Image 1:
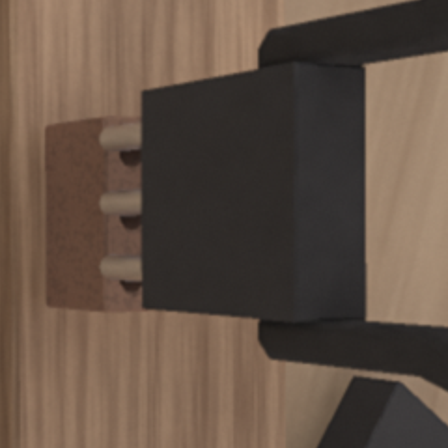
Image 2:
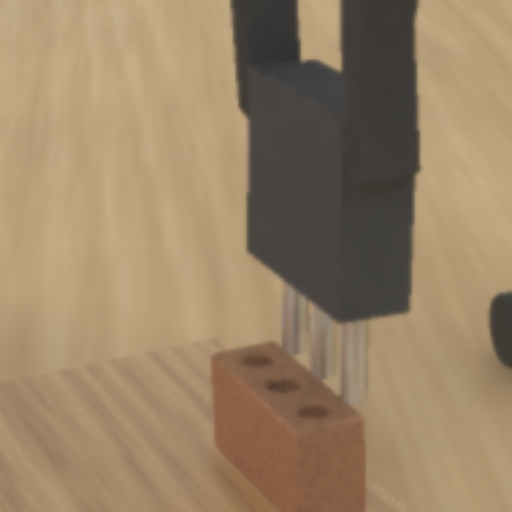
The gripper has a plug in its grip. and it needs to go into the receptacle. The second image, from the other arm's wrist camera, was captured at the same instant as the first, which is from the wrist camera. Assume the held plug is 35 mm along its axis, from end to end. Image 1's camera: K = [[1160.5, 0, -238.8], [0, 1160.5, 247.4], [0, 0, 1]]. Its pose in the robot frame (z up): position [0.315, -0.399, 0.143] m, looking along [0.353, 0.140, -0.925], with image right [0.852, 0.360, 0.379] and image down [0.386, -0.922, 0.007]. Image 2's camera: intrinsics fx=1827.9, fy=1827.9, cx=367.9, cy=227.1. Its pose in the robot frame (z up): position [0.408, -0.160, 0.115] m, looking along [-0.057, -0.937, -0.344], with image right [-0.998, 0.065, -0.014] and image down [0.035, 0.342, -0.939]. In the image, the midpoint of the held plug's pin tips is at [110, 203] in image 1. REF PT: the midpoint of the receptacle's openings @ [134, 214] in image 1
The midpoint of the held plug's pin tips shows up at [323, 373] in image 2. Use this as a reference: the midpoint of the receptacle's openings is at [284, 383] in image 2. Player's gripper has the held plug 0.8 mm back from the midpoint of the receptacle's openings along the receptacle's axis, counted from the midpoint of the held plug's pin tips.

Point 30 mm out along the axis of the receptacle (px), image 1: [329, 208]
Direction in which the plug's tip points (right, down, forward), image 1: [-0.34, -0.01, 0.94]
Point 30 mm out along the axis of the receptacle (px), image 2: [276, 140]
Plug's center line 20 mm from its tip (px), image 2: [326, 213]
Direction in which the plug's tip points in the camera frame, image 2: [-0.03, 0.95, 0.32]
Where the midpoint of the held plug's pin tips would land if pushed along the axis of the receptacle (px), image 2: [323, 380]
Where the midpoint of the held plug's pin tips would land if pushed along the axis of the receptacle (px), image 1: [106, 203]
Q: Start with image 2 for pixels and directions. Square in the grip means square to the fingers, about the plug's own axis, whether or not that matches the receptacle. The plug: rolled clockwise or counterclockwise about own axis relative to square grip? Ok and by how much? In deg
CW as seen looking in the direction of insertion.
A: 0°
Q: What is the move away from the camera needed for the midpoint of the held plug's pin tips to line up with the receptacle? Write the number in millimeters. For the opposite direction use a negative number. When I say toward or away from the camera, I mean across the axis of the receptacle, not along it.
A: -0.6
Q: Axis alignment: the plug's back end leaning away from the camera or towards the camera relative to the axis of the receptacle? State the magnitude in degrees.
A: 1° away
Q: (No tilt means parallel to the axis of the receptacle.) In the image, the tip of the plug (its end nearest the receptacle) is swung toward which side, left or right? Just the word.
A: left
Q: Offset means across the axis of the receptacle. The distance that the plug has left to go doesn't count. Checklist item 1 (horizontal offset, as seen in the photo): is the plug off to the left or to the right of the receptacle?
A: Right
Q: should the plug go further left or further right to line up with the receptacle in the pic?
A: further left
